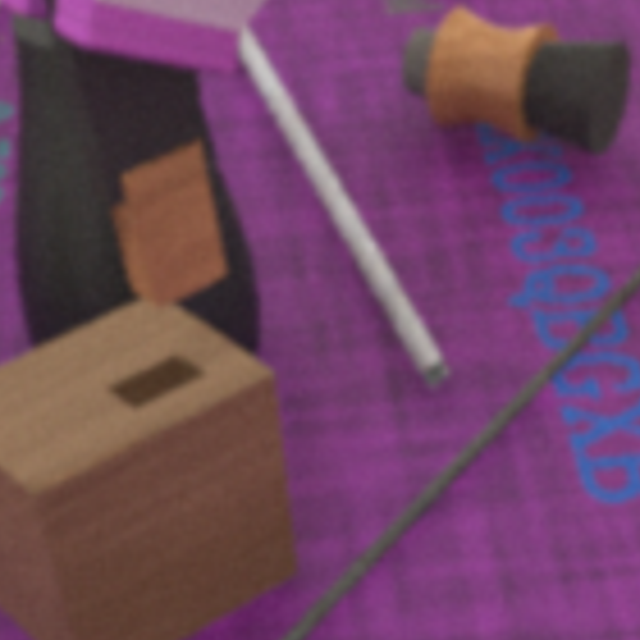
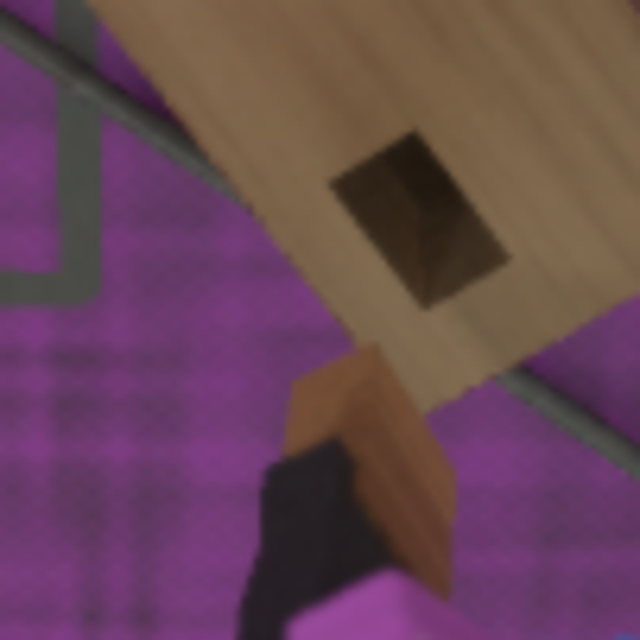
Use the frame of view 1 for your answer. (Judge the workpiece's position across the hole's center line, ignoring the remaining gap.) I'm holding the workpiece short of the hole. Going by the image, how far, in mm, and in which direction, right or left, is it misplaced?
5.3 mm, right
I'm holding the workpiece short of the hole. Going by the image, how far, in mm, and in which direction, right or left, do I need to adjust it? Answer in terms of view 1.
5.3 mm, left
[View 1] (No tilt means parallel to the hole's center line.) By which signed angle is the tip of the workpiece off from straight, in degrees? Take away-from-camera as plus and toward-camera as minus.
+1.8°
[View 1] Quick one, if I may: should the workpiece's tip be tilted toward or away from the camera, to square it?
Toward
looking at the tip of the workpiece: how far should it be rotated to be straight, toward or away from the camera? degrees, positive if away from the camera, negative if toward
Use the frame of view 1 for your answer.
-1.8°
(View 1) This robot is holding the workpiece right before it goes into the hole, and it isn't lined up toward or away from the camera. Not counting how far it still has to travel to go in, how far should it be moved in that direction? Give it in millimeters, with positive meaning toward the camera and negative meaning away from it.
-3.1 mm
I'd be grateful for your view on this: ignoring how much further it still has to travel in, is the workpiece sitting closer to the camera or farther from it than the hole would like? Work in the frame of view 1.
closer
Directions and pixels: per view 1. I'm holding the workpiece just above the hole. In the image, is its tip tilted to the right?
Yes
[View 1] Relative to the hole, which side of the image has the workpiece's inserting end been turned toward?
Right
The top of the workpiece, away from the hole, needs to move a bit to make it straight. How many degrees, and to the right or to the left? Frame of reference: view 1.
3.4° to the right
